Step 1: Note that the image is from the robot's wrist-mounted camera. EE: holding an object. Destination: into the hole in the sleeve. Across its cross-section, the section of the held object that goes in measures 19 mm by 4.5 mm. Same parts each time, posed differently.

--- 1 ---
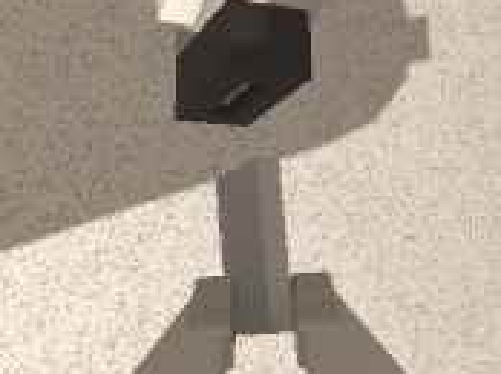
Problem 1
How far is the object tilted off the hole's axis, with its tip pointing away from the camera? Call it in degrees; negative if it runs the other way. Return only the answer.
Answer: -3
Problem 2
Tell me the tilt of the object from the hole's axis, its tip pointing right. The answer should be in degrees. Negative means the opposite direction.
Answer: -3
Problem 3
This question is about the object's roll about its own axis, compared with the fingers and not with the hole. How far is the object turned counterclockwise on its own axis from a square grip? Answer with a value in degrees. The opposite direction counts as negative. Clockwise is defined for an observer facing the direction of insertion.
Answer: -26
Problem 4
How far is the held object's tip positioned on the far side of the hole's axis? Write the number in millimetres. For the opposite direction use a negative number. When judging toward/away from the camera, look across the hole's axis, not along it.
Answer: 2.3

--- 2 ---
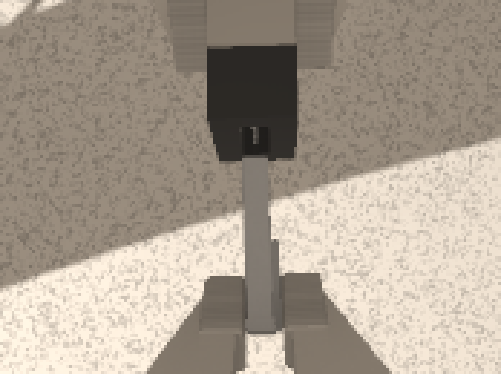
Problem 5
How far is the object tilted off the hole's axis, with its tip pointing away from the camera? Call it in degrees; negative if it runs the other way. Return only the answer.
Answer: 0
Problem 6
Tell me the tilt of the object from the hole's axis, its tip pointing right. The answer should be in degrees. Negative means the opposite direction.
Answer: 0
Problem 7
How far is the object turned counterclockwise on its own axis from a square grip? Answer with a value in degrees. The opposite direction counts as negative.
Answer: 0
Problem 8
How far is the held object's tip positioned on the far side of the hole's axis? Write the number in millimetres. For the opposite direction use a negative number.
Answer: 0.0

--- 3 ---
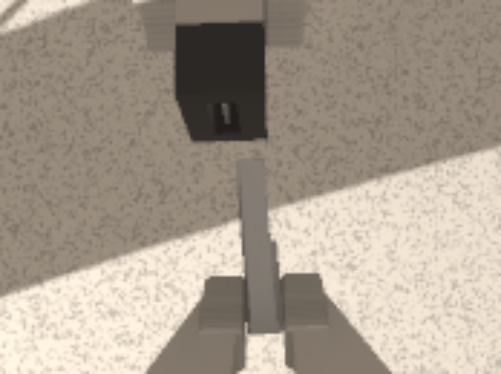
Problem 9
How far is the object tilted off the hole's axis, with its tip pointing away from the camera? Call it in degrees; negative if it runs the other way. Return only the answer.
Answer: -3
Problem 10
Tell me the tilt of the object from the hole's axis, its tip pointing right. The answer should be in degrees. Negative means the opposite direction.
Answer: -3
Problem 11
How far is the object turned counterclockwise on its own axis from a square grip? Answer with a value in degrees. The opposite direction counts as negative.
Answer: -3

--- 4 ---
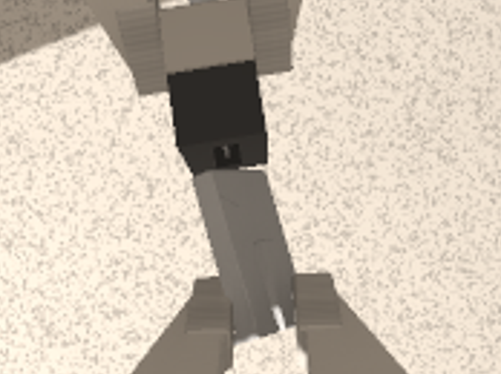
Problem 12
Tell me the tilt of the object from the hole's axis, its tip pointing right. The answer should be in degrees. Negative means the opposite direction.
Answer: -7
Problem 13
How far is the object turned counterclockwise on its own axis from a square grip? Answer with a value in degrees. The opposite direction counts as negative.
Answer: 31

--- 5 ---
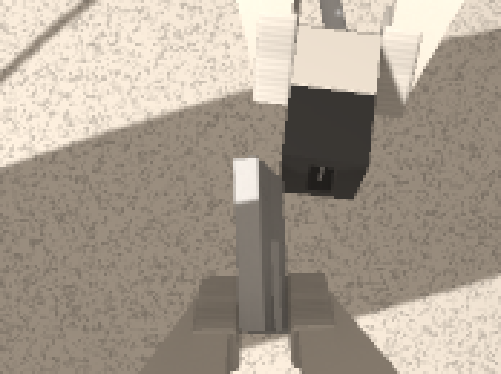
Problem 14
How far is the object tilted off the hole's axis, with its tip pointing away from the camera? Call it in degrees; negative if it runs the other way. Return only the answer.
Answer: 0
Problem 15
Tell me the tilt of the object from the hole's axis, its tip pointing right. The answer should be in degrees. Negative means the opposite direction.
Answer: -9
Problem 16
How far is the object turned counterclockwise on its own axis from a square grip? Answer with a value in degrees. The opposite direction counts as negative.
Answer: 13
